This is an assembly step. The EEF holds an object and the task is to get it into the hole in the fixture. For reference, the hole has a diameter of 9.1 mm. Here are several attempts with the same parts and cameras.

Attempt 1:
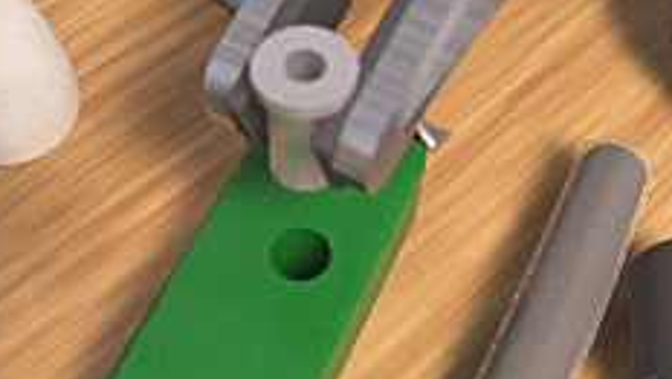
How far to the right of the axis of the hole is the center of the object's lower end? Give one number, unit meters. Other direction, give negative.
0.0006

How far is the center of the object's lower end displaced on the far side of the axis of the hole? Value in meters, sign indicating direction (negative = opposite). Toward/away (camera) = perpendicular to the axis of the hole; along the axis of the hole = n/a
0.0012
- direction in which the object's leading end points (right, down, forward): [0.00, 0.53, 0.85]

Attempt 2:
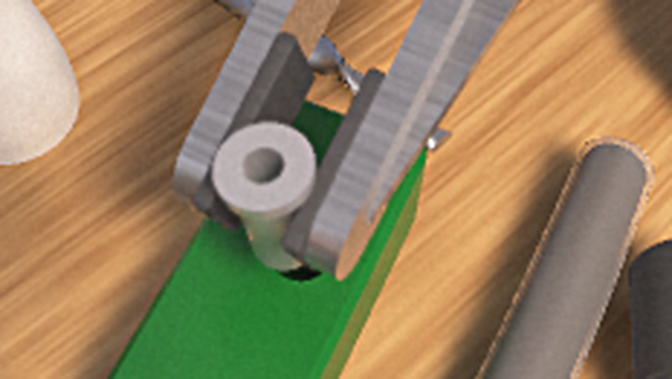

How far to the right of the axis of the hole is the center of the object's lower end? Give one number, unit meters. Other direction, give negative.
-0.0021

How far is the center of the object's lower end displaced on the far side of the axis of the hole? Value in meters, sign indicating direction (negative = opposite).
-0.0044
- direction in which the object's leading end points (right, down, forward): [0.11, 0.49, 0.86]

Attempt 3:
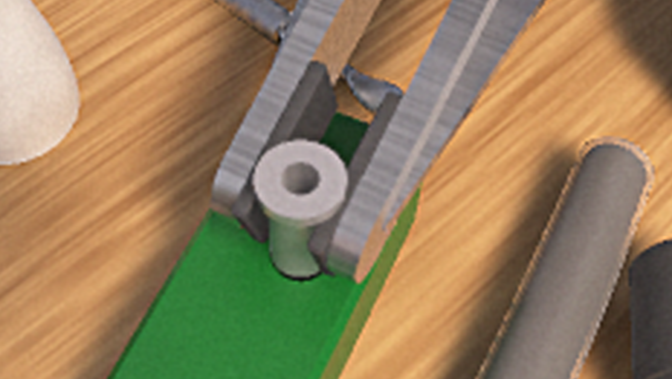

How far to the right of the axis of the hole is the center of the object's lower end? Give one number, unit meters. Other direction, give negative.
0.0000

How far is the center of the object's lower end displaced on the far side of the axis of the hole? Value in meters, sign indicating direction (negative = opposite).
0.0000
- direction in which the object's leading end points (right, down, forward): [-0.01, 0.53, 0.85]

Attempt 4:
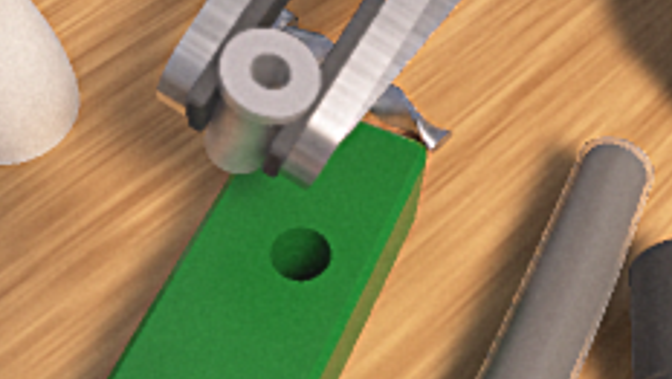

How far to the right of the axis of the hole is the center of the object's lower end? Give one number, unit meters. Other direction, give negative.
-0.0081

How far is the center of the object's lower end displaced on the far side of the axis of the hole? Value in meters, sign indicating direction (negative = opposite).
0.0067
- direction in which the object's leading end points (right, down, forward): [-0.27, 0.39, 0.88]
